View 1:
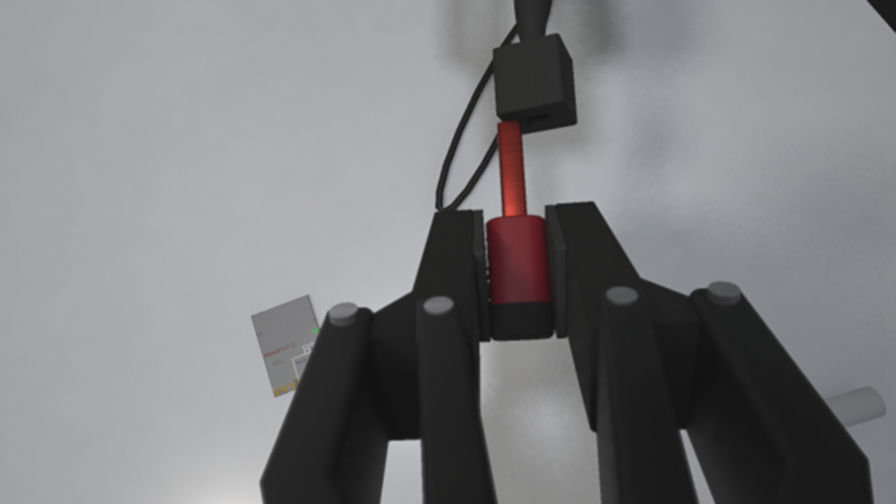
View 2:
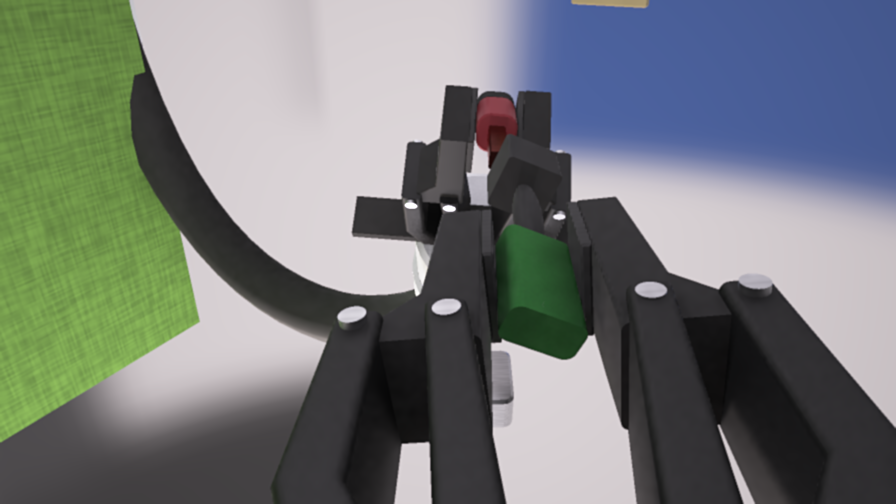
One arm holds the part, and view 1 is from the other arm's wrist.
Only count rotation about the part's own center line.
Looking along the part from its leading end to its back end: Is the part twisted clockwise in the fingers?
No

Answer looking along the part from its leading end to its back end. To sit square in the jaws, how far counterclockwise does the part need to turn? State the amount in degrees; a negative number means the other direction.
-29

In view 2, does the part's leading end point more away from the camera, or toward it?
Away

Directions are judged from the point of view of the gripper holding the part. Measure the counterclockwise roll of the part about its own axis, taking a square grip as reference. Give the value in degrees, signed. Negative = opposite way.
-29
